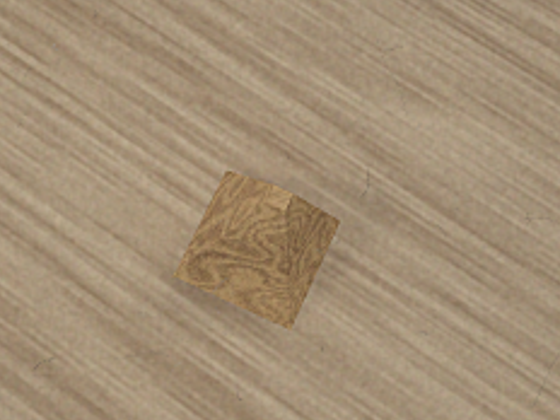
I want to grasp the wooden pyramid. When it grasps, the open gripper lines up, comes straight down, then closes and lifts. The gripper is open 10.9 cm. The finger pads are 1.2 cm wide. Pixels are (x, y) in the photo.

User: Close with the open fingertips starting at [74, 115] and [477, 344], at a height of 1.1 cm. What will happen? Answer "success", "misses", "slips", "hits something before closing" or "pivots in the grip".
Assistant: success
